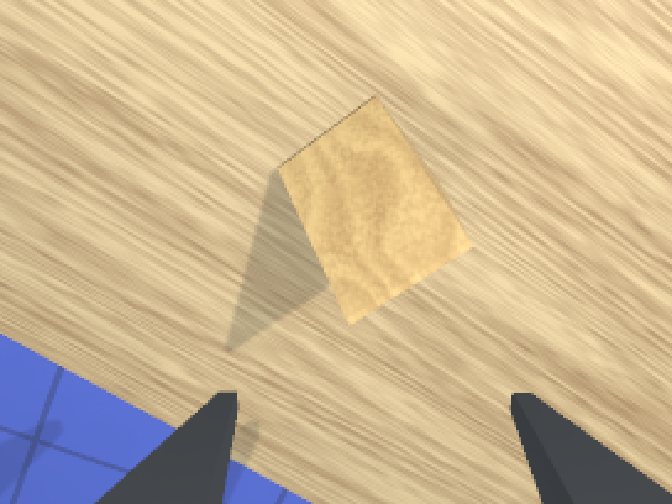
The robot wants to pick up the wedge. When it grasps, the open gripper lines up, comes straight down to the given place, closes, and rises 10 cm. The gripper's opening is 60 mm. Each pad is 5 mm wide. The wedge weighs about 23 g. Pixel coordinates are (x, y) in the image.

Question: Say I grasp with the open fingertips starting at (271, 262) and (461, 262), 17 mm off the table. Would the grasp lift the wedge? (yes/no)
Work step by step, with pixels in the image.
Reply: Way in: clear.
The fingers overlap it by 32 mm from their tips.
They meet a corner or a slope.
That's too steep for friction to hold.
Answer: no
